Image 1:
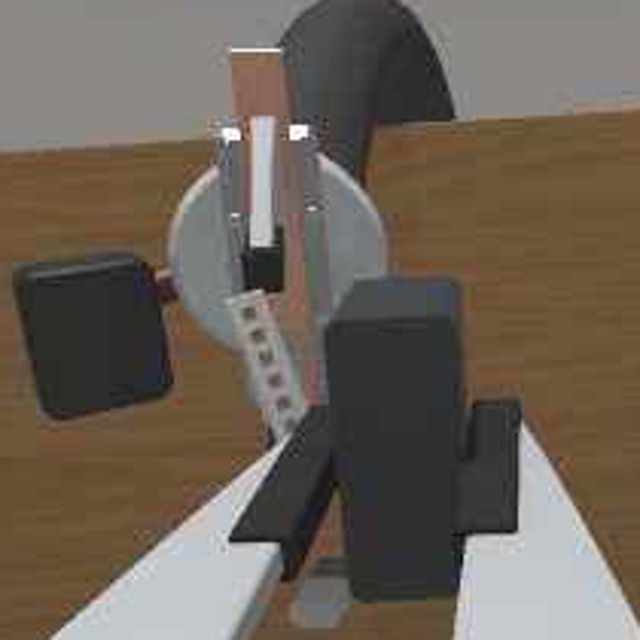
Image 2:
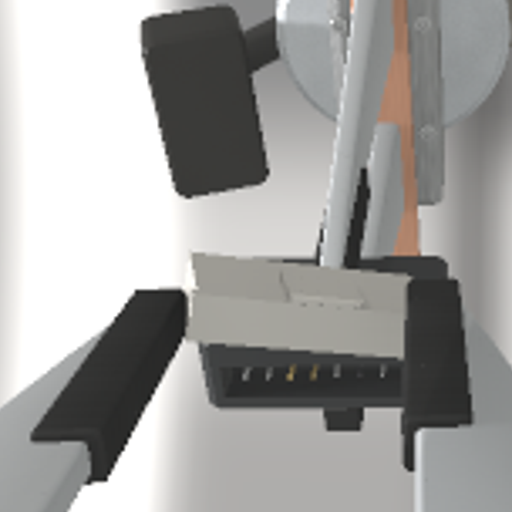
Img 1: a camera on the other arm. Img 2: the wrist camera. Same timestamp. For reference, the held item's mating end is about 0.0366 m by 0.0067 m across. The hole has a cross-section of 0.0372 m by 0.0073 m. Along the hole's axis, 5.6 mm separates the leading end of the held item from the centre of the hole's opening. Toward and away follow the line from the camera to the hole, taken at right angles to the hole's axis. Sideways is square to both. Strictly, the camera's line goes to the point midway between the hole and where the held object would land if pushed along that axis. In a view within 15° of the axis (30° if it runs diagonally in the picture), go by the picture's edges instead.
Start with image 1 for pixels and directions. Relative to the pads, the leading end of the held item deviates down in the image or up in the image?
Up
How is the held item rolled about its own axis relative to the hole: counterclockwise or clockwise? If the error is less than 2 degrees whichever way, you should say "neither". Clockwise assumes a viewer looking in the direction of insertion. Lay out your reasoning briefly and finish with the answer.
Across its leading end, its midline runs from [242, 294] to [316, 489]
Matched to the hole, that would run from [272, 288] to [286, 496]
So it's rolled about 16° clockwise
Answer: Clockwise
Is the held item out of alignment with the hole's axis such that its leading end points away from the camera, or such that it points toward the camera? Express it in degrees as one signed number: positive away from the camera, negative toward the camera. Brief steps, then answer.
Leading end at [279, 392]
10 mm back along its center line: [282, 391]
If it were straight, that would be at [291, 373]
The difference has a component of 18.5 px away from the camera
At about 4.99 px/mm, that's 18.5 / 4.99 = 3.7 mm
Its rear end leans asin(3.7 / 10) = 22° that way, so its leading end points toward the camera
Answer: -22
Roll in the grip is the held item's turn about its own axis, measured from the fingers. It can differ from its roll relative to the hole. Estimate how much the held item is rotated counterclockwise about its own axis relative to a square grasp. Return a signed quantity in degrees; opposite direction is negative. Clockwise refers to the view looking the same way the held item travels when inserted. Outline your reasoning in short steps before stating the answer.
Across its leading end, its midline runs from [242, 294] to [316, 489]
Square in the fingers, that would run from [269, 288] to [289, 496]
So it's rolled about 15° clockwise
Answer: -15
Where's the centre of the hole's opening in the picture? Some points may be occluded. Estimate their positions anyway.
[421, 401]
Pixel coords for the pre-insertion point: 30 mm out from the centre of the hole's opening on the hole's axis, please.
[432, 347]
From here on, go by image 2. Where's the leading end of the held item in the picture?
[300, 282]
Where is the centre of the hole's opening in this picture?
[323, 381]
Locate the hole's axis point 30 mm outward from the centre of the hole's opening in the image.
[299, 504]
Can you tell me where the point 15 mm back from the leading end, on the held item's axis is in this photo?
[316, 318]
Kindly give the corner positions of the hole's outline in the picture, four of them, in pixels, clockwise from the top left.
[219, 366], [425, 365], [426, 396], [225, 398]
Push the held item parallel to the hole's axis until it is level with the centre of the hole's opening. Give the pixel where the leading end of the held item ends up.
[305, 264]
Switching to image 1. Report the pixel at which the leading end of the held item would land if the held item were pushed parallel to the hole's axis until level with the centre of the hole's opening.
[272, 403]
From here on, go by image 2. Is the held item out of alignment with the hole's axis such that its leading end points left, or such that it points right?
Left
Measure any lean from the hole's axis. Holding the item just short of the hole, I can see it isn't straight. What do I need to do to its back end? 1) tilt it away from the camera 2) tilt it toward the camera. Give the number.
1
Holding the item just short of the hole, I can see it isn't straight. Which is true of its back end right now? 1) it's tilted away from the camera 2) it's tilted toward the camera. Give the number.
2
